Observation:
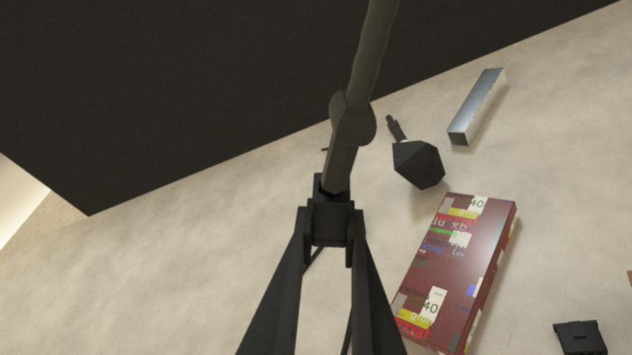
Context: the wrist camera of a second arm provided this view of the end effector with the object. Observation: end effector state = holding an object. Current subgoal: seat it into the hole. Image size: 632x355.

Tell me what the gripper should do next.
Tilt the object's tail end 9° left and 8° toward the camera, pivoting on its leading end. Turn it 8° clockwise, as seen from its tail end. Move the object 0.13 cm away from the camera. Then push it straight in.
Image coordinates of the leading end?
[332, 185]
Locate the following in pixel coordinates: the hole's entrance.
[331, 187]
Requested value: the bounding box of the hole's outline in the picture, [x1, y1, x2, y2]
[319, 177, 344, 197]
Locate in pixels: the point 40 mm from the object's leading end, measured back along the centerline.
[371, 47]
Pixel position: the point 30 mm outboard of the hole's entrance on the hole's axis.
[336, 101]
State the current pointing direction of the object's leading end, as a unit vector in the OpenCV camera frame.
[-0.18, 0.76, 0.63]
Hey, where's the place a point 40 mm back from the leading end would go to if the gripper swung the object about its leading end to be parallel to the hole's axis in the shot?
[340, 54]
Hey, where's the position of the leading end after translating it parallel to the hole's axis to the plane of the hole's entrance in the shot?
[332, 190]
